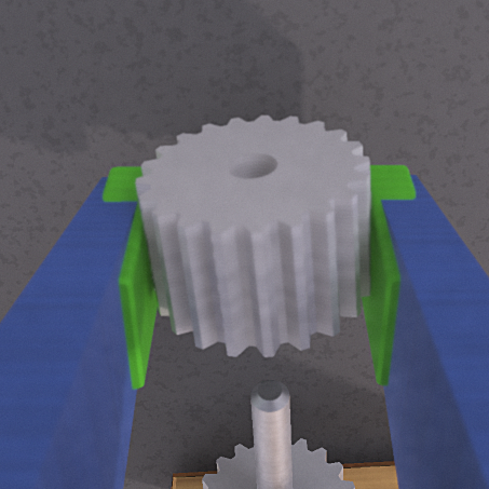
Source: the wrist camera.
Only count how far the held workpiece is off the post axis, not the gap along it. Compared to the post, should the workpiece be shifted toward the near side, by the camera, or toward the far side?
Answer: Toward the far side, 3.9 mm.

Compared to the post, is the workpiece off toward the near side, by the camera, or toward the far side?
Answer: Toward the near side, 3.9 mm.

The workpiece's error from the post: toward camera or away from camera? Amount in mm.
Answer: Toward camera, 3.9 mm.

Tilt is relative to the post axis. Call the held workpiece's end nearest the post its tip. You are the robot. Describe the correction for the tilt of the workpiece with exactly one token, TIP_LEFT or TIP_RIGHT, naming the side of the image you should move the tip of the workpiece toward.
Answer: TIP_LEFT

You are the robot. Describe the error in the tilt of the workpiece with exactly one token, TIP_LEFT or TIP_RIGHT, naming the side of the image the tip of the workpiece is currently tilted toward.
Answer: TIP_RIGHT

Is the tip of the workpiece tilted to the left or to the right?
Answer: The tip is tilted to the right.

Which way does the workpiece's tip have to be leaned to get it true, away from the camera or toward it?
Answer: Away
